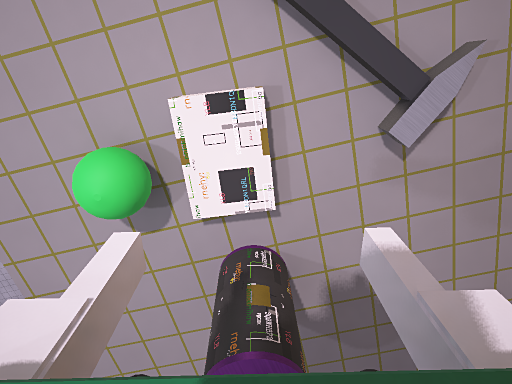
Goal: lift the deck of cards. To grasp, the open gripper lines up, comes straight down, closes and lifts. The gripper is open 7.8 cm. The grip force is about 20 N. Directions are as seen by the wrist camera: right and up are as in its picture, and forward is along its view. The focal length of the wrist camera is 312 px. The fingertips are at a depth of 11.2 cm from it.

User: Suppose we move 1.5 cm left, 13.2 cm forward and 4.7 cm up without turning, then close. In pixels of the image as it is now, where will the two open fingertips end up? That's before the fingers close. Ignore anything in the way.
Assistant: [185, 158] and [285, 157]

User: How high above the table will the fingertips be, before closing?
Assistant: 1.5 cm

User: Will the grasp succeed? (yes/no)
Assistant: no

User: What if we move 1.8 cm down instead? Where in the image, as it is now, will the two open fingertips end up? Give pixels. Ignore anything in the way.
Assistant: [143, 300] and [361, 295]

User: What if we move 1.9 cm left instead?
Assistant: [89, 250] and [307, 246]

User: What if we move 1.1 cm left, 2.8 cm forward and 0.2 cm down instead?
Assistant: [140, 243] and [315, 239]
